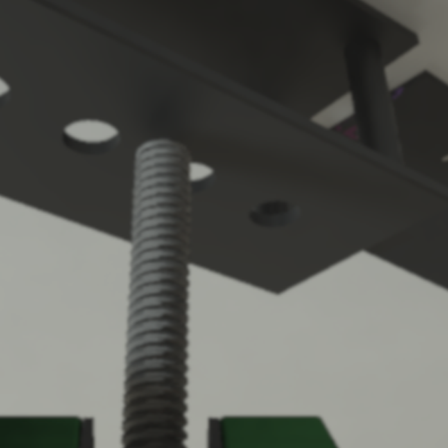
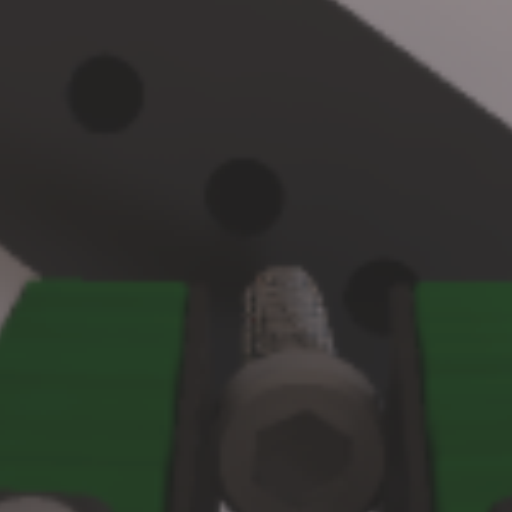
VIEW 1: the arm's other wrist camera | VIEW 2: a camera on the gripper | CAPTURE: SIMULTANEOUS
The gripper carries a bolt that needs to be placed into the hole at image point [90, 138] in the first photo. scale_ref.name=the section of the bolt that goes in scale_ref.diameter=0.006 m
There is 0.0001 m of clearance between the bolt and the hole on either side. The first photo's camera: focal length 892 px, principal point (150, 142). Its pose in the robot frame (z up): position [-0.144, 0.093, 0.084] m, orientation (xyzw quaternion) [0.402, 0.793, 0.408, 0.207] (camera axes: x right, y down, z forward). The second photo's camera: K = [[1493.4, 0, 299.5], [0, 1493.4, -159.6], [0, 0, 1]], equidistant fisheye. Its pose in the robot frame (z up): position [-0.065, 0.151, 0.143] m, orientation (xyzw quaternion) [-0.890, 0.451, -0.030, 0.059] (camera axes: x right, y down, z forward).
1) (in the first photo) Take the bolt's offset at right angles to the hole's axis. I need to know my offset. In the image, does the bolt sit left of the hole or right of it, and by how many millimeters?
Right of it, 7.8 mm
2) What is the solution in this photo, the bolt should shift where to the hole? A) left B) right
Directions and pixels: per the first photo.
A
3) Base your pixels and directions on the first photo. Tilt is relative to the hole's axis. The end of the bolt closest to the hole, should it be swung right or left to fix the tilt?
It should be swung left.
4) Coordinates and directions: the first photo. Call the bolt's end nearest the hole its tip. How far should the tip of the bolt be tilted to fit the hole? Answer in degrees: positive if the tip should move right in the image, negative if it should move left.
-2.0°
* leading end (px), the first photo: (163, 154)
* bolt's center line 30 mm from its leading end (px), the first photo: (154, 436)
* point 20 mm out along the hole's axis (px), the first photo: (82, 310)
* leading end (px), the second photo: (282, 302)
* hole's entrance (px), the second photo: (383, 298)
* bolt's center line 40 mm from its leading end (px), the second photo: (301, 454)
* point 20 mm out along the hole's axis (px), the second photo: (401, 350)
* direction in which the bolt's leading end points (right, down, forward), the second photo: [-0.03, 0.11, 0.99]
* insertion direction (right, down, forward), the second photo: [0.00, 0.13, 0.99]
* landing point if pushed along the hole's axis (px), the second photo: (282, 297)
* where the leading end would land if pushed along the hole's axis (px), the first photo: (163, 138)
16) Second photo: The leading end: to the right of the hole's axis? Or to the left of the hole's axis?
left
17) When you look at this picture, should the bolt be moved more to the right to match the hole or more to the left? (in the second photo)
right
